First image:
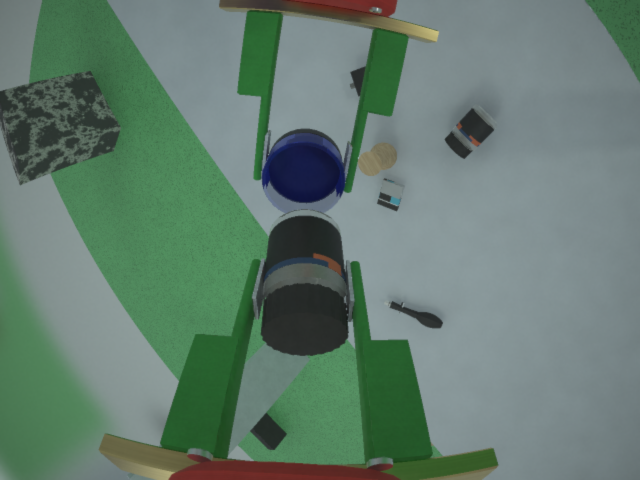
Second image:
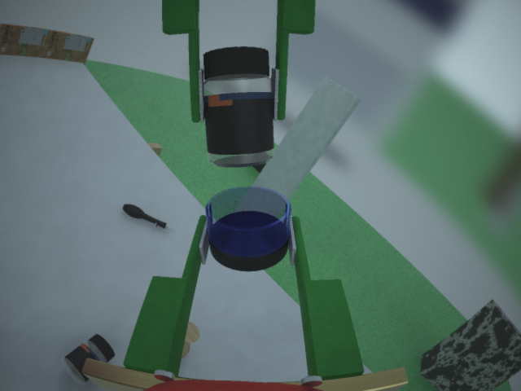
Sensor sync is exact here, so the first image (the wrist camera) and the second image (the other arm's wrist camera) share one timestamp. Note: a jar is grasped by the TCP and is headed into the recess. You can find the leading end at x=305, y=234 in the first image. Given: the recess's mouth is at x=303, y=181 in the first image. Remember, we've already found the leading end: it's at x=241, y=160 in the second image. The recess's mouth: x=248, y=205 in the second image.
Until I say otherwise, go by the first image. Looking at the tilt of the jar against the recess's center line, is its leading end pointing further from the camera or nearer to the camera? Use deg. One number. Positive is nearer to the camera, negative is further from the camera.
9
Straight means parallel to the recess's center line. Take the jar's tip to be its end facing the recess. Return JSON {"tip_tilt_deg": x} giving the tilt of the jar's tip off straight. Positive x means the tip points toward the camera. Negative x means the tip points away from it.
{"tip_tilt_deg": 9}
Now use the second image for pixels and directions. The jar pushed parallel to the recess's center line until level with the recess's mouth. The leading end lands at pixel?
x=241, y=185
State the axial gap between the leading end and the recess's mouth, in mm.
13.9 mm
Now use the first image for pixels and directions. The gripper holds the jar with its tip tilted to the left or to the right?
The tip is tilted to the left.
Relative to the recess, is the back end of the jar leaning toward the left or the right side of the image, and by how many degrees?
Toward the right side, 2 degrees
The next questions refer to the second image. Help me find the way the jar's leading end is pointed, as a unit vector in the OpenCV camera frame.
[0.04, 0.94, 0.33]
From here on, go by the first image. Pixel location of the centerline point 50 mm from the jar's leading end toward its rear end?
x=304, y=329
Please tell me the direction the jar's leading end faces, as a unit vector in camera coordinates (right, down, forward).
[-0.03, -0.69, 0.73]
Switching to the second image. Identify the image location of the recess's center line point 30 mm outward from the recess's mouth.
x=247, y=140
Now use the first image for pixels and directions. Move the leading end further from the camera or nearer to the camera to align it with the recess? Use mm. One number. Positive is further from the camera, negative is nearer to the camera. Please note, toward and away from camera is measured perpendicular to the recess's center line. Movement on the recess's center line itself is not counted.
-19.8
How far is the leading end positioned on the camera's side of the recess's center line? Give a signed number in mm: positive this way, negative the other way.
-19.8
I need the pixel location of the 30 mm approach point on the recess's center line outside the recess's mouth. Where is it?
x=300, y=213
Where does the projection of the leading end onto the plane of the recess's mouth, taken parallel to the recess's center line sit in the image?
x=306, y=218
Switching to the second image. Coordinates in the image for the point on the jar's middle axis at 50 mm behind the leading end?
x=236, y=59
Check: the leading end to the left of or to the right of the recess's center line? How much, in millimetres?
left, 2.9 mm
